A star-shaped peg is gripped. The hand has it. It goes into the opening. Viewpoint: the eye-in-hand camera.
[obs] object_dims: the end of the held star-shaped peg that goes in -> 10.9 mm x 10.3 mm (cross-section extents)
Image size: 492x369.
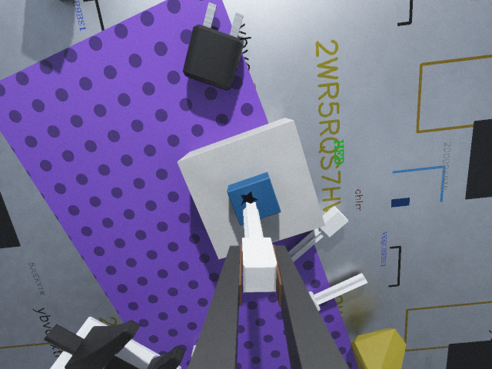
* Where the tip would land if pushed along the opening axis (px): [250, 205]
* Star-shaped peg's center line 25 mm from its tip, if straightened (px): [251, 221]
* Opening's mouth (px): [248, 199]

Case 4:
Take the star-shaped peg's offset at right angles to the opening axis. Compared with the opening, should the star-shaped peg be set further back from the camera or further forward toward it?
Further forward

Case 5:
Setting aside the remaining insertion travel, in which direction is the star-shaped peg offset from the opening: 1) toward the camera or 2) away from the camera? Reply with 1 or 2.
2
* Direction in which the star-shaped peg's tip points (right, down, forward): [-0.03, -0.30, 0.95]
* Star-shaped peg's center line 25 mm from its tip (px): [252, 222]
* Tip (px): [250, 207]
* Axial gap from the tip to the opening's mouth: 4.4 mm
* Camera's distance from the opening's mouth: 19.9 cm

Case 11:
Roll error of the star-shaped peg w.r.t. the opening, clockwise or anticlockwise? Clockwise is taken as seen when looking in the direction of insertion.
Clockwise

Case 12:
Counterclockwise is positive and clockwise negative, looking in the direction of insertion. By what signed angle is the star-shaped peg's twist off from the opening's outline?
-19°

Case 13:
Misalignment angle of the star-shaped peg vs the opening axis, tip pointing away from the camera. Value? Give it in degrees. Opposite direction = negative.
-2

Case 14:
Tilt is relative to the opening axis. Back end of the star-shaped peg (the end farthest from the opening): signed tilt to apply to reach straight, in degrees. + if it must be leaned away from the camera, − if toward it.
-2°

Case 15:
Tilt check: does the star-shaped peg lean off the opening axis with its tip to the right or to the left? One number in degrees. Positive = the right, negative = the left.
-2

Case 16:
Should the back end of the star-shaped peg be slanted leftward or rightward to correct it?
It should be slanted leftward.
